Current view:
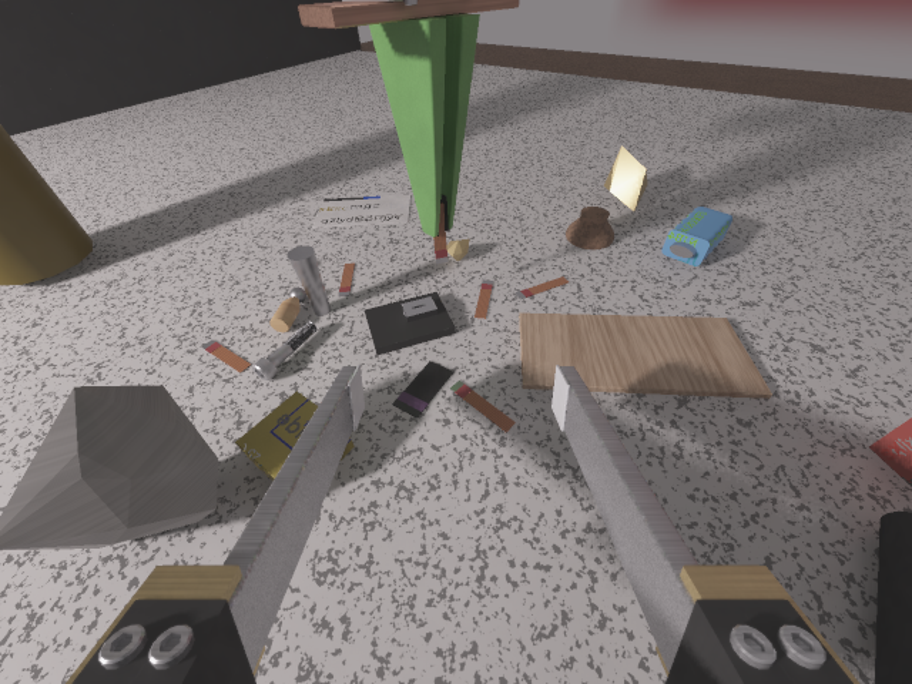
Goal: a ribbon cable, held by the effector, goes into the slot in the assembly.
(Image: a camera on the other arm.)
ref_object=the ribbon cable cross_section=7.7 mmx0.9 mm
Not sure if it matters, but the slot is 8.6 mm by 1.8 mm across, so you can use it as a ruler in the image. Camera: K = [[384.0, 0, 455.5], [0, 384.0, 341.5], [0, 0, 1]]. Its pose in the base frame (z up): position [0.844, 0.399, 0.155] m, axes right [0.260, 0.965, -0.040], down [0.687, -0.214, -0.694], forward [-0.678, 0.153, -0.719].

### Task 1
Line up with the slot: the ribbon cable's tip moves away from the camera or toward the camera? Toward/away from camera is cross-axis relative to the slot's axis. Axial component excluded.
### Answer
toward
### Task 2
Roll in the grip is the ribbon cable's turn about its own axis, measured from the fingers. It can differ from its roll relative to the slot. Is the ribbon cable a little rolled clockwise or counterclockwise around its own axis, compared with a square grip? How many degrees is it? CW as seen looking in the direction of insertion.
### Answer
Can't tell exactly from this view: probably between 41 degrees clockwise and 2 degrees counterclockwise. A closer look or another angle would help.
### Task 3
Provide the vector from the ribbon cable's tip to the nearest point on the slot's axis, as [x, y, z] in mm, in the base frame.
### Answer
[15.5, -20.2, 0.0]
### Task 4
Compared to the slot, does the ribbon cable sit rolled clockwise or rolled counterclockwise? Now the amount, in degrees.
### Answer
Unclear from this view: somewhere between 10 degrees clockwise and 33 degrees counterclockwise. A closer look or another angle would help.
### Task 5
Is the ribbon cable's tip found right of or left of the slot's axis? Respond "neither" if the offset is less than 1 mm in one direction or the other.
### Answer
right
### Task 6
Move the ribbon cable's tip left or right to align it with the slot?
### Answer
left
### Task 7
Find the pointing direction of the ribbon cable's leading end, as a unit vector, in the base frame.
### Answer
[-0.04, 0.02, -1.00]
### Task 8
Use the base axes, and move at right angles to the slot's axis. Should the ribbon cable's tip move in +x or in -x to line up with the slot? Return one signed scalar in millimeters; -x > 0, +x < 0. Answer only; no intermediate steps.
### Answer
-15.5
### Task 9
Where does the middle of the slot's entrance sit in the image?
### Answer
[419, 306]
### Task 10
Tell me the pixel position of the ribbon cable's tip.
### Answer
[442, 262]
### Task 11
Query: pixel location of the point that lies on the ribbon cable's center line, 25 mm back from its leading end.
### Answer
[438, 228]
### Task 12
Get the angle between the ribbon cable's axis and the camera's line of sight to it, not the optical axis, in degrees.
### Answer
53 degrees
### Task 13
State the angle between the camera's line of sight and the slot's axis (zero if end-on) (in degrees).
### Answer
50 degrees
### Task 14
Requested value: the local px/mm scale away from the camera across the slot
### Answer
1.0
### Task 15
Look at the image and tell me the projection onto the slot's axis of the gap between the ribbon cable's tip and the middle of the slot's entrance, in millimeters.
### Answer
18.4 mm
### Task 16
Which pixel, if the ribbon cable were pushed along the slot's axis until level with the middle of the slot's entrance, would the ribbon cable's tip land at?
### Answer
[443, 285]
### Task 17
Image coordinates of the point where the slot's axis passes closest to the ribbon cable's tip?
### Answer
[415, 282]
